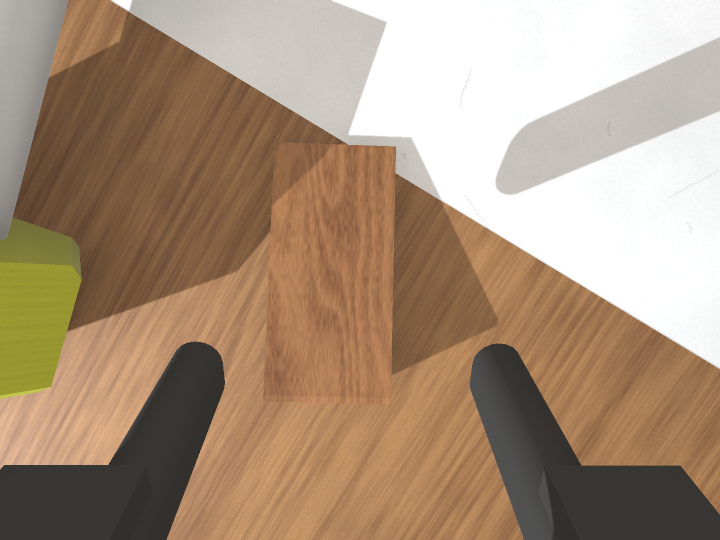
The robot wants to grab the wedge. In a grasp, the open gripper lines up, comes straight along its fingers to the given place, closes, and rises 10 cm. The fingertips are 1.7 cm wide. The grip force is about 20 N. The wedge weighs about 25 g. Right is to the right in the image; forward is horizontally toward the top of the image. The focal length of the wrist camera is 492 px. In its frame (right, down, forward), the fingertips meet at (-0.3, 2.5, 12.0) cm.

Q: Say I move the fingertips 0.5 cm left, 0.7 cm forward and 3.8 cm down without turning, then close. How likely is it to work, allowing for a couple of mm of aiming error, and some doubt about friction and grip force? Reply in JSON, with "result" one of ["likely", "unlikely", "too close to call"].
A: {"result": "too close to call"}
